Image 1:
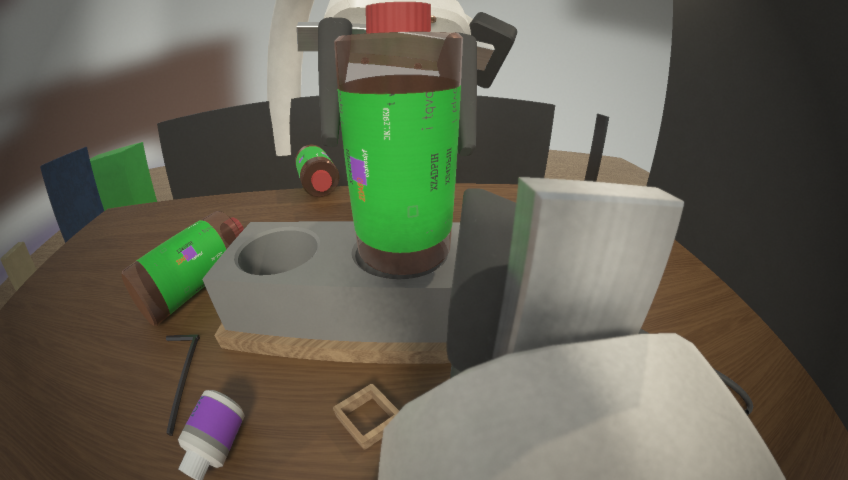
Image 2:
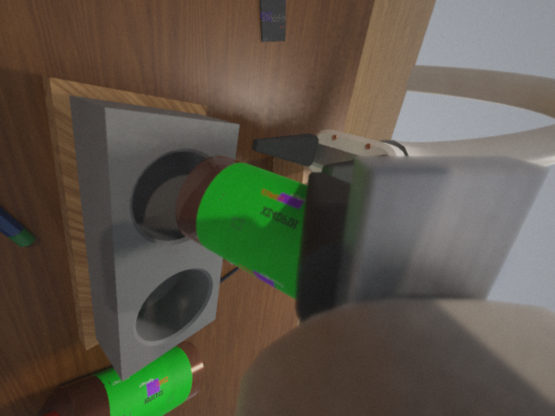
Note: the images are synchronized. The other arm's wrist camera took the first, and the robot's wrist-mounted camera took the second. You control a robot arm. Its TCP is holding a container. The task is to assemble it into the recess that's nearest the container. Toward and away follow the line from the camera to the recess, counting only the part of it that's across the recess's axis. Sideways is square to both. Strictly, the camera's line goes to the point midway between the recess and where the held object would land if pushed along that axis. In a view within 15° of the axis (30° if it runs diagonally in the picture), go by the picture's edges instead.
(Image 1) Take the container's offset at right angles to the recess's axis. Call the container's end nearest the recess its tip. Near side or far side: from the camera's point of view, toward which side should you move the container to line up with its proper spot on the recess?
Far side
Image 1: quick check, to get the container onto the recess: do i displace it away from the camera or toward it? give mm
away from the camera, 10.6 mm
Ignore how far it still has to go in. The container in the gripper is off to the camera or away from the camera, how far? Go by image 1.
To the camera, 10.6 mm.
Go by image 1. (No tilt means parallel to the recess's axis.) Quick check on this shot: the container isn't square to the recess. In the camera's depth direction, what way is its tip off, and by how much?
Away from the camera, 8°
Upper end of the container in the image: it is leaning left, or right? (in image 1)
left
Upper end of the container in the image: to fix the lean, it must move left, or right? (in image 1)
right
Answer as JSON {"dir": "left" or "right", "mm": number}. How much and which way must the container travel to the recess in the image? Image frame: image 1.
{"dir": "left", "mm": 2.6}
